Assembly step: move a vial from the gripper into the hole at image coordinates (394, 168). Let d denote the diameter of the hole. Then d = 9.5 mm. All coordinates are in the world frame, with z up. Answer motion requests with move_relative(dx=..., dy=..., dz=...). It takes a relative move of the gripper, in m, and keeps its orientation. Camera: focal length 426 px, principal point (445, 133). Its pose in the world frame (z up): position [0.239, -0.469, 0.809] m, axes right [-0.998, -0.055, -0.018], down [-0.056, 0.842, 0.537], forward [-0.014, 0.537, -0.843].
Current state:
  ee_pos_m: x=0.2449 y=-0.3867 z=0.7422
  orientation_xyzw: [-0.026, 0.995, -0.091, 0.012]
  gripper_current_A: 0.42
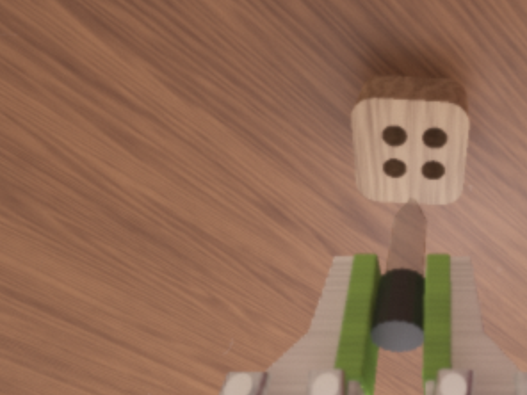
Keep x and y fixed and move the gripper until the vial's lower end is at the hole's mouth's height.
move_relative(dx=0.0000, dy=0.0000, dz=-0.0392)
